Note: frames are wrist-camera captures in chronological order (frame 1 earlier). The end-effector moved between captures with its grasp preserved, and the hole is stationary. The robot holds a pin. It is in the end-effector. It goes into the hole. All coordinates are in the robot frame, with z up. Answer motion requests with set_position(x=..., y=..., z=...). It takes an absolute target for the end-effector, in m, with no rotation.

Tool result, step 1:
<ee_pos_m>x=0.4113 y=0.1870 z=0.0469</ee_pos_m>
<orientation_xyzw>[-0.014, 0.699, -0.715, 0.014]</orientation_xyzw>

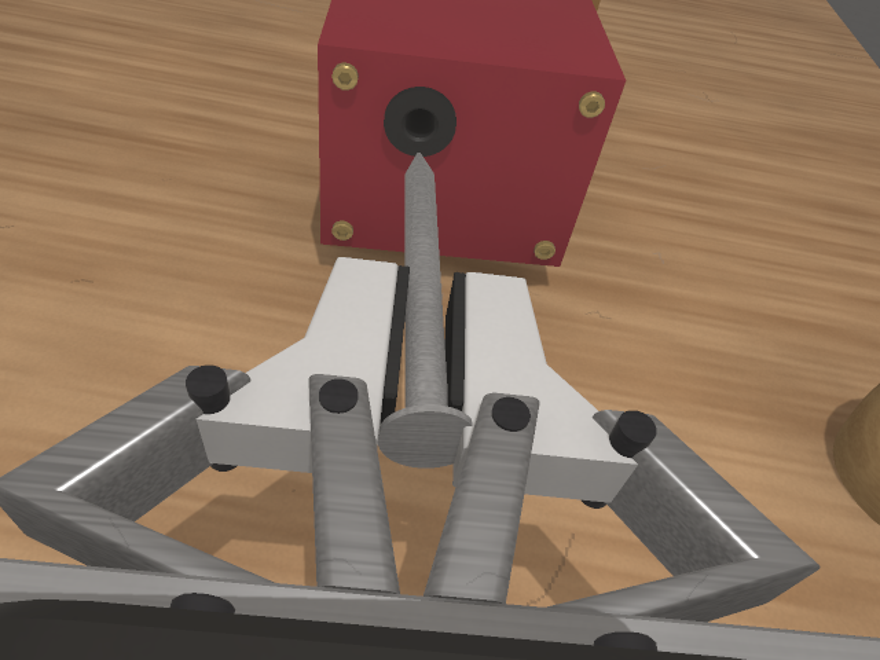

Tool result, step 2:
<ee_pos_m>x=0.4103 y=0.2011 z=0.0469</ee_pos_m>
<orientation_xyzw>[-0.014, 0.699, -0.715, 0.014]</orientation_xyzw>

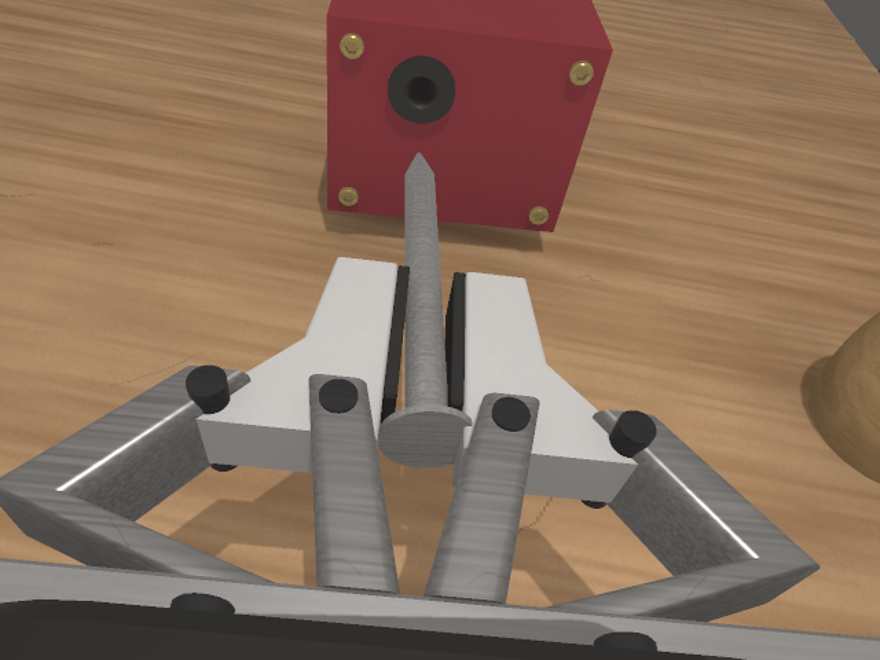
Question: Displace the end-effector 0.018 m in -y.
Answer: set_position(x=0.4103, y=0.1831, z=0.0469)
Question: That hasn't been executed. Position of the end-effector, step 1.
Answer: x=0.4113 y=0.1870 z=0.0469
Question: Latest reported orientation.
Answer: [-0.014, 0.699, -0.715, 0.014]
